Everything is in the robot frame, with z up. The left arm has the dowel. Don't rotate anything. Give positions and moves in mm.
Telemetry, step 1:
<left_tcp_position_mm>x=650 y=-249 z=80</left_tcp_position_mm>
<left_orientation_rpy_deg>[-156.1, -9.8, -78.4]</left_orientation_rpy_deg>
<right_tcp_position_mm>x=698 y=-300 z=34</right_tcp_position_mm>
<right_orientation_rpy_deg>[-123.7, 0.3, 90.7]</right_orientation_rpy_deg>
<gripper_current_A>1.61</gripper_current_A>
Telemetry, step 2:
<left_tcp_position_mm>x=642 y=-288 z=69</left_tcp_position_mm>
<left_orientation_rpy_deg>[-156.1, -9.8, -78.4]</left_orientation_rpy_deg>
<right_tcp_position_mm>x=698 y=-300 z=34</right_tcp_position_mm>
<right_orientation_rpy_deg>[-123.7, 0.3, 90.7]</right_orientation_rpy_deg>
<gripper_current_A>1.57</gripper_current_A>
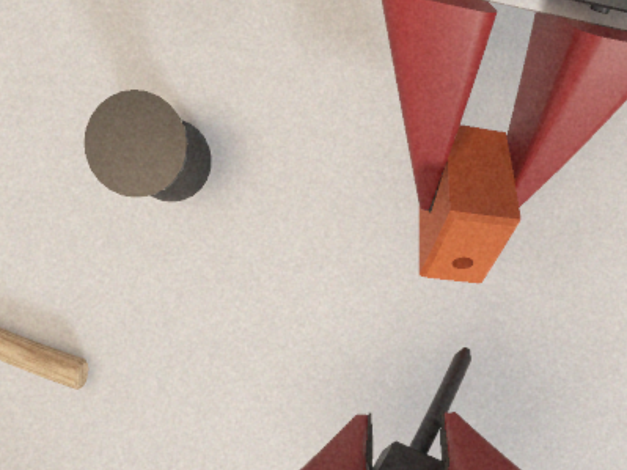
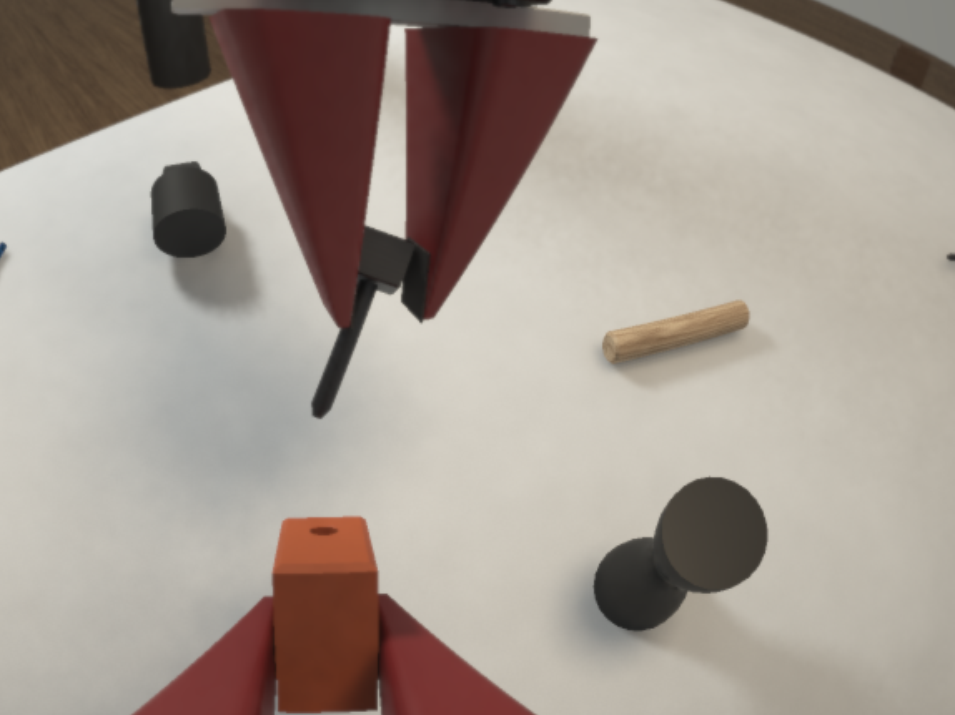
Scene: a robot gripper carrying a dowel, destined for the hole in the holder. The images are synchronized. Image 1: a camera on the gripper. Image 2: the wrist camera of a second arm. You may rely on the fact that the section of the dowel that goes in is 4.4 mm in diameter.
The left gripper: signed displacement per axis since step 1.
x=-8 y=-39 z=-11
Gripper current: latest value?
1.57 A
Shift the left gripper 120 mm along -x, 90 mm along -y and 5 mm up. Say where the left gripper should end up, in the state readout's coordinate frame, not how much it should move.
x=522 y=-378 z=74
